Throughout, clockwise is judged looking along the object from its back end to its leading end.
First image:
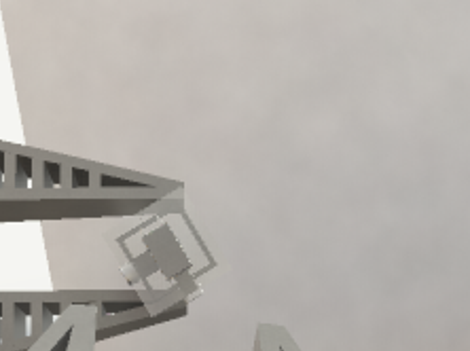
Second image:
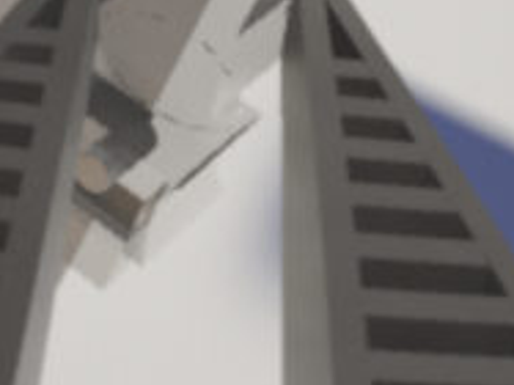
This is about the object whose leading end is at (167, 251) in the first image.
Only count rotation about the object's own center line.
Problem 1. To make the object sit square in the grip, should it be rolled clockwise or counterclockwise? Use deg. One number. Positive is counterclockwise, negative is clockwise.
30
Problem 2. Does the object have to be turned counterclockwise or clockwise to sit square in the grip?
Counterclockwise
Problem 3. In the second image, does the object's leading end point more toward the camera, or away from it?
Away
